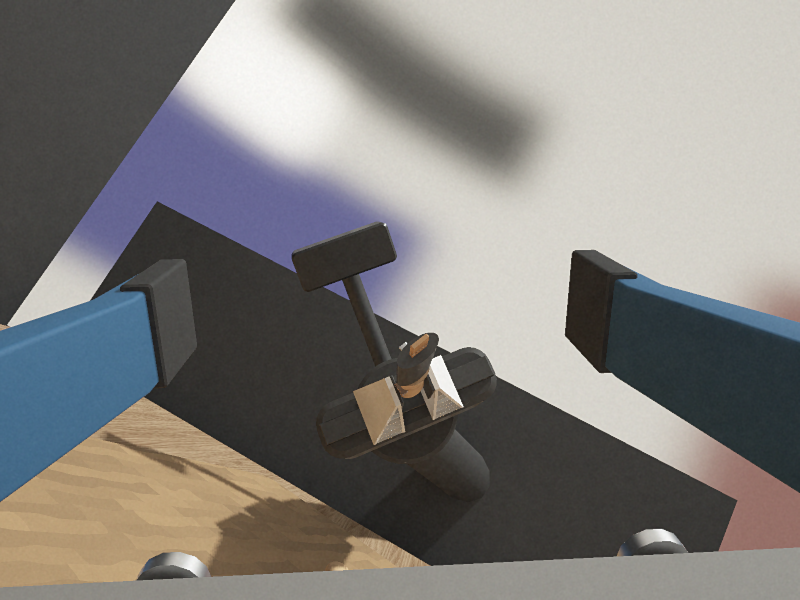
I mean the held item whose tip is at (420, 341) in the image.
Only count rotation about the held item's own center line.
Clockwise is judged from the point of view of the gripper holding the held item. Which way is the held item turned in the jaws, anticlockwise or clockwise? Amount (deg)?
Clockwise, 16°

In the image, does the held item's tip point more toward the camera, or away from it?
Toward
